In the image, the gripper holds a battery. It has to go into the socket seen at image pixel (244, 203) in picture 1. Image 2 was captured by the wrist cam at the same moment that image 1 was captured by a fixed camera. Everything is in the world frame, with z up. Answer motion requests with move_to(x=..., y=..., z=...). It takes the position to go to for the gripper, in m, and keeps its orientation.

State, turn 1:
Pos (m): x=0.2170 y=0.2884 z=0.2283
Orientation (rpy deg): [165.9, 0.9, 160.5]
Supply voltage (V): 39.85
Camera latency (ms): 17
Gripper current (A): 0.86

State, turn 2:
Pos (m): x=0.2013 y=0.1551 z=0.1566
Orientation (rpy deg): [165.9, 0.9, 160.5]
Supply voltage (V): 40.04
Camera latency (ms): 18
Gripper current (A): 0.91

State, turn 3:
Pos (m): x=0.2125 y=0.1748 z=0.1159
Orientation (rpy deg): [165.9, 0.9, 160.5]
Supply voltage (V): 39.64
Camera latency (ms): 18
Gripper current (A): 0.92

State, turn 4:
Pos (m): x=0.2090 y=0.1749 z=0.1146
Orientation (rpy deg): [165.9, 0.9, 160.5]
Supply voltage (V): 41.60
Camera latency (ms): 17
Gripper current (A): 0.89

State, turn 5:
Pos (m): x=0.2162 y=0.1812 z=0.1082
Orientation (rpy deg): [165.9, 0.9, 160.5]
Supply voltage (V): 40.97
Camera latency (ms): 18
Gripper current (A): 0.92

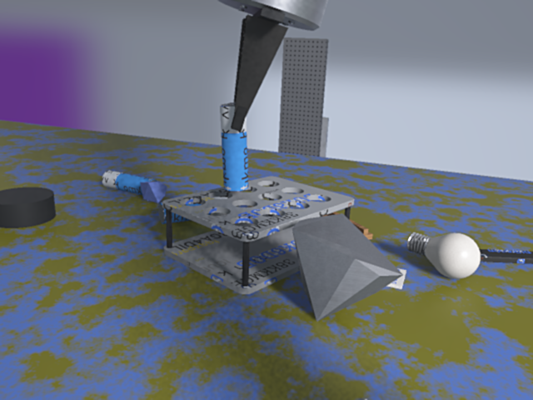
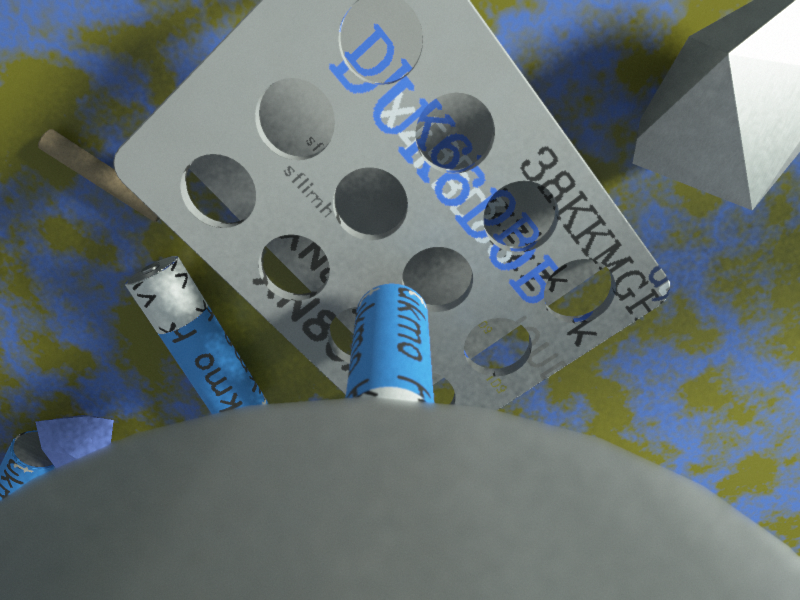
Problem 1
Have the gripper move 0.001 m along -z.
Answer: move_to(x=0.2162, y=0.1812, z=0.1072)
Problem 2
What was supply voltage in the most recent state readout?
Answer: 40.97 V
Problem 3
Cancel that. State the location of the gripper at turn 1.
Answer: x=0.2170 y=0.2884 z=0.2283
